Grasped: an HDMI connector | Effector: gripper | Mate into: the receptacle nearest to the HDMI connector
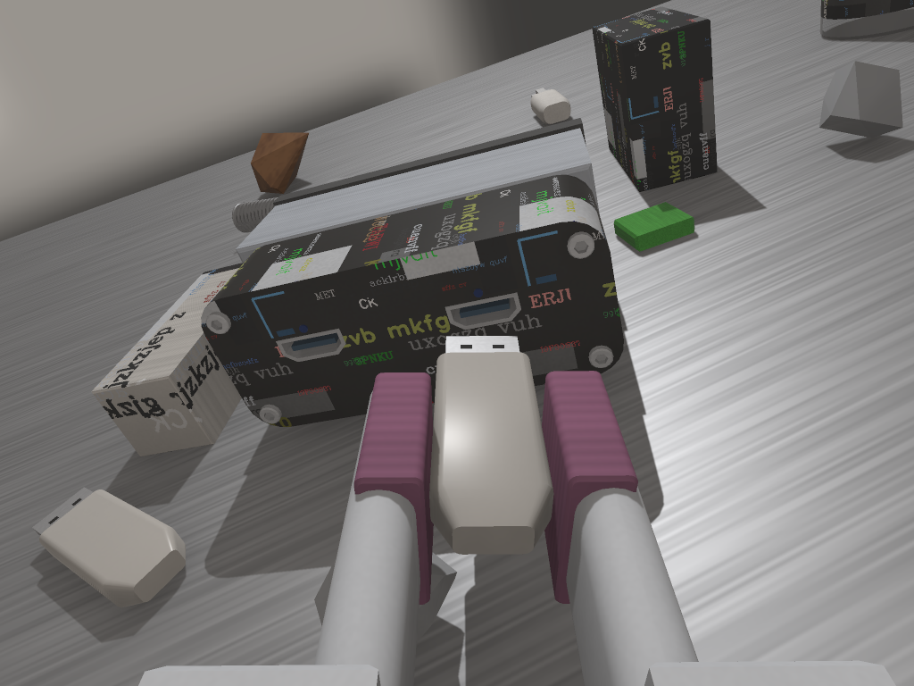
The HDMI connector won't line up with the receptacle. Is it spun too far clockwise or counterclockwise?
It's spun 15° too far clockwise.

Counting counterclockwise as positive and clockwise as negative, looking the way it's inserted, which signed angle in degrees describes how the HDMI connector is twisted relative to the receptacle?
-15°

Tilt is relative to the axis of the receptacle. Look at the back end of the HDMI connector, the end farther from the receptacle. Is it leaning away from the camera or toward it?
Toward it

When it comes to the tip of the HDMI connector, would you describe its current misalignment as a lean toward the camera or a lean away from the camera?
Away

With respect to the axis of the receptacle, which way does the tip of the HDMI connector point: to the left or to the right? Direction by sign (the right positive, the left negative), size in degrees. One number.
-5

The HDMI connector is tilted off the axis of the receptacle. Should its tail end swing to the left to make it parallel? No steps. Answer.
yes

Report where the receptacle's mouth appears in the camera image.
[484, 312]

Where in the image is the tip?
[481, 345]

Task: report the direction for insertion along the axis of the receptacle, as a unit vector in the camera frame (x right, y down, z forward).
[0.08, -0.56, 0.83]

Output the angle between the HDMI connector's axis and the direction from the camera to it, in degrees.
32°

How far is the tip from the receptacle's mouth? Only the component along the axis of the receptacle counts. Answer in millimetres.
14 mm

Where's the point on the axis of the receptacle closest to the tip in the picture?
[480, 348]

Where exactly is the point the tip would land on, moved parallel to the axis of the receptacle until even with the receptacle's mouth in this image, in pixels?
[484, 309]
